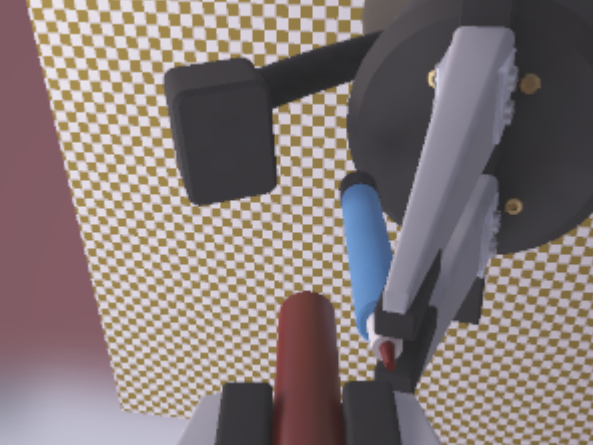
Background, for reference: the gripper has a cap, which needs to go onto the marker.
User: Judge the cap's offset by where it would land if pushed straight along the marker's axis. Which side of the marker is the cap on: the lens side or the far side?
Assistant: the lens side
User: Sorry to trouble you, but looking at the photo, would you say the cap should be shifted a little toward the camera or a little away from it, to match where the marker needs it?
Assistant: away
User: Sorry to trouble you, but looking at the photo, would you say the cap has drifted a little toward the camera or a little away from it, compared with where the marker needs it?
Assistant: toward
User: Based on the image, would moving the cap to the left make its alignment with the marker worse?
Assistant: Yes
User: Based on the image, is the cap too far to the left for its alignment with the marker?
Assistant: Yes
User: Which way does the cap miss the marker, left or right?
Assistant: left
